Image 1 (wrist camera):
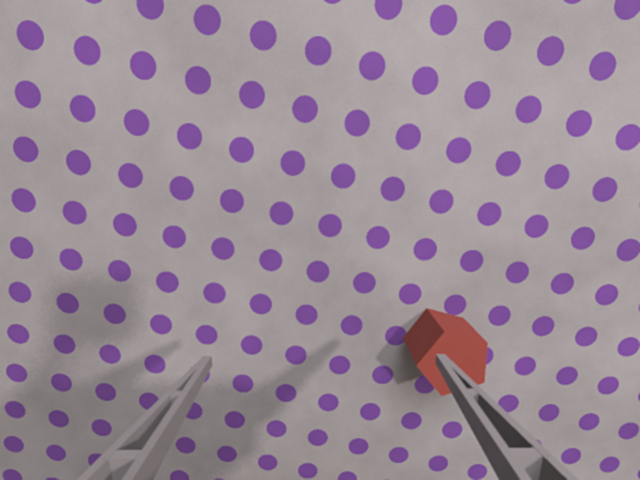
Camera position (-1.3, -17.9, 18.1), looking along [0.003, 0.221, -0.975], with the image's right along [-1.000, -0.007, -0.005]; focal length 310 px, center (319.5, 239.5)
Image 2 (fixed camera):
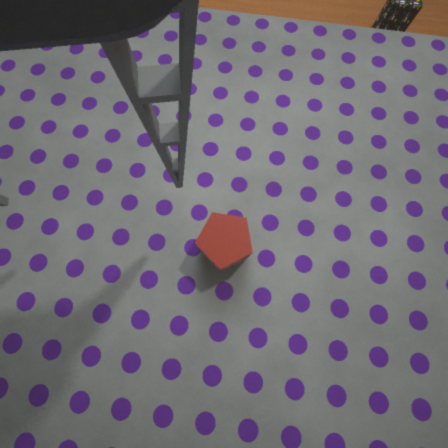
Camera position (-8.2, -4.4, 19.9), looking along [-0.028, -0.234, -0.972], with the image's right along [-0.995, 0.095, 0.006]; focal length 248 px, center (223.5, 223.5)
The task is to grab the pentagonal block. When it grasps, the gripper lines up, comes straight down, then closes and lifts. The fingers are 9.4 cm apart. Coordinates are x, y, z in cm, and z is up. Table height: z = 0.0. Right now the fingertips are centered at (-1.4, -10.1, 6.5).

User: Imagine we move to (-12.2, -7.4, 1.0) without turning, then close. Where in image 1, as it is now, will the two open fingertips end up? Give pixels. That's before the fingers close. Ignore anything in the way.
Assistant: (421, 346) and (576, 344)

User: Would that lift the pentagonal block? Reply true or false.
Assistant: false

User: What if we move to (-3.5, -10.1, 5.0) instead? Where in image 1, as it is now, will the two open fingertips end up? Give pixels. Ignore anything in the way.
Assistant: (267, 340) and (469, 338)

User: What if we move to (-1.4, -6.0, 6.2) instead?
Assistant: (220, 433) and (425, 432)

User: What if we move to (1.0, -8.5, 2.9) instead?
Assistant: (193, 346) and (365, 344)

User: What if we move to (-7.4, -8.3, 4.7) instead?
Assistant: (348, 370) and (541, 369)

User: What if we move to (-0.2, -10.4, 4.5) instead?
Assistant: (199, 329) and (394, 328)

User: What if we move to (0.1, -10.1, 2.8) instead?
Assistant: (207, 318) and (382, 317)

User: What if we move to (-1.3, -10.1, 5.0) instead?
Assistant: (221, 341) and (422, 339)

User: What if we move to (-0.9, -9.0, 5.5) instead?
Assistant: (209, 367) and (413, 366)
